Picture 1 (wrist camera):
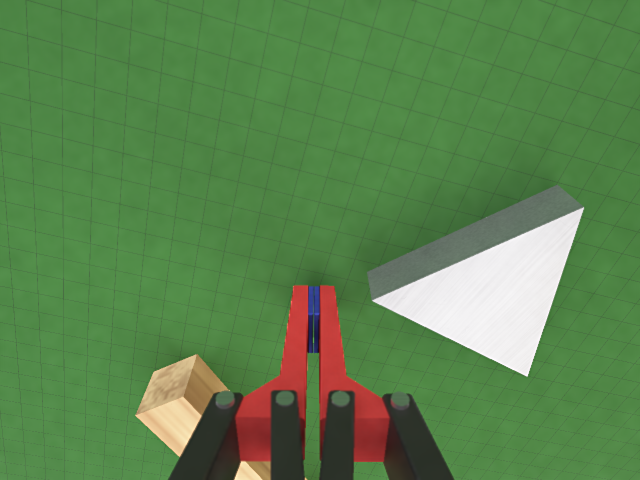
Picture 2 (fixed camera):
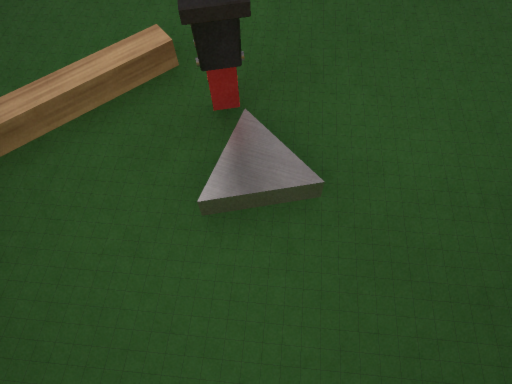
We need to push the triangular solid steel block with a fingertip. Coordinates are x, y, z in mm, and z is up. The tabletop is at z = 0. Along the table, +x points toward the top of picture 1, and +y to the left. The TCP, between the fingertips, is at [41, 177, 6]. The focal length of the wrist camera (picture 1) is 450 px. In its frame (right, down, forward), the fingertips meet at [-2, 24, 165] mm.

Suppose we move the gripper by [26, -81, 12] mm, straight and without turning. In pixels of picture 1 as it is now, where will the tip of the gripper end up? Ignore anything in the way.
[571, 263]

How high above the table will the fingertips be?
18 mm

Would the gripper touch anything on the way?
Yes.

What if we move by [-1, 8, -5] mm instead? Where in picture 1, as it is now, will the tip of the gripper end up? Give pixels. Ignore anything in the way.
[291, 299]

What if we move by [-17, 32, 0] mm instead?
[231, 340]

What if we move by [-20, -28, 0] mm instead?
[385, 345]

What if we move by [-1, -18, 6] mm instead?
[364, 318]

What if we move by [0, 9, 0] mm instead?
[288, 305]

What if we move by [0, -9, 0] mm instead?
[337, 305]
